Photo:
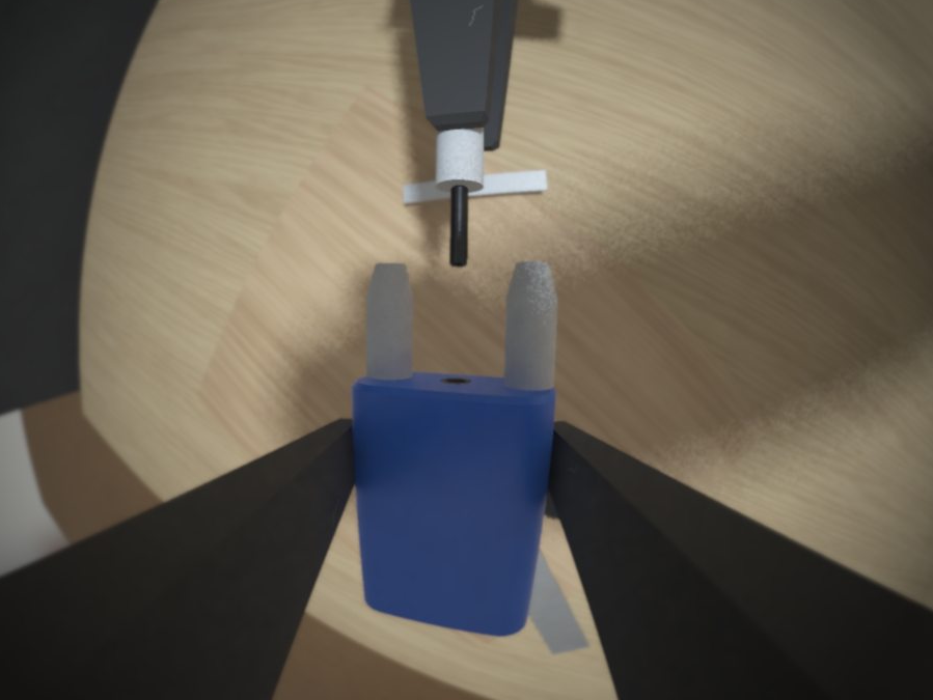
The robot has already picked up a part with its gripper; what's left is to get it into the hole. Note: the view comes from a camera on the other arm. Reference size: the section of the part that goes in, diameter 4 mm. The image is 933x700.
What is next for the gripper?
It's lined up and straight, so slide it straight in.
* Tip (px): (458, 266)
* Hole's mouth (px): (455, 380)
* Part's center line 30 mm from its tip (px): (460, 138)
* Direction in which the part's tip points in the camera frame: [-0.02, 1.00, 0.09]
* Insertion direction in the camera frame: [-0.02, 1.00, 0.09]
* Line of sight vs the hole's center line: 79°
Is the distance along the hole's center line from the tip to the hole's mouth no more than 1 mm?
No
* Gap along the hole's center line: 25 mm
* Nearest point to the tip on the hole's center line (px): (458, 266)
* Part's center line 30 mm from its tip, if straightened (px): (460, 138)
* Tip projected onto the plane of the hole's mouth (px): (455, 380)
